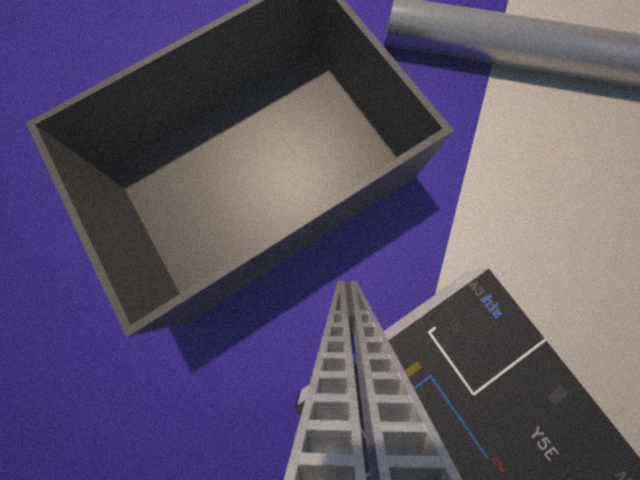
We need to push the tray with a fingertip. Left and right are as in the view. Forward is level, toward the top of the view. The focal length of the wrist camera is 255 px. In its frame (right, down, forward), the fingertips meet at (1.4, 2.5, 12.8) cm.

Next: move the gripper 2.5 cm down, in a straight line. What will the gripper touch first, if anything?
Nothing

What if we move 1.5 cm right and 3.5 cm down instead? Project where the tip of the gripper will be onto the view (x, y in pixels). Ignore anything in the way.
(366, 288)

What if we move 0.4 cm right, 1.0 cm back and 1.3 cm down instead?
(352, 307)
